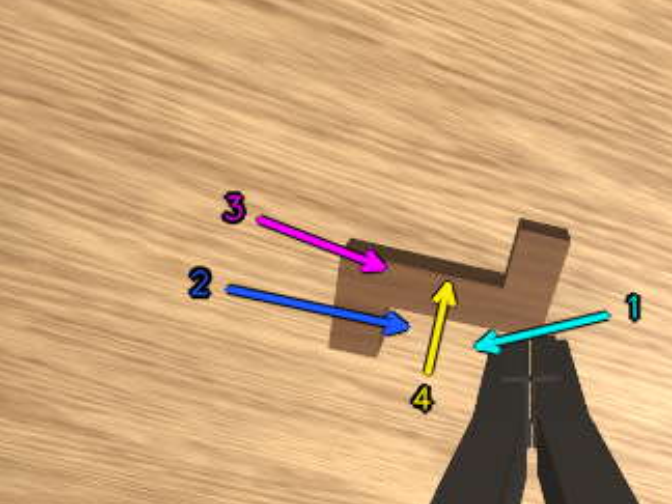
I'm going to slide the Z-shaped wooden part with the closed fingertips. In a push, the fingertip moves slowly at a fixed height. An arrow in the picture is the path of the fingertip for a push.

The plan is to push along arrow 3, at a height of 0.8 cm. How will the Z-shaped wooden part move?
It slides along with almost no turn.
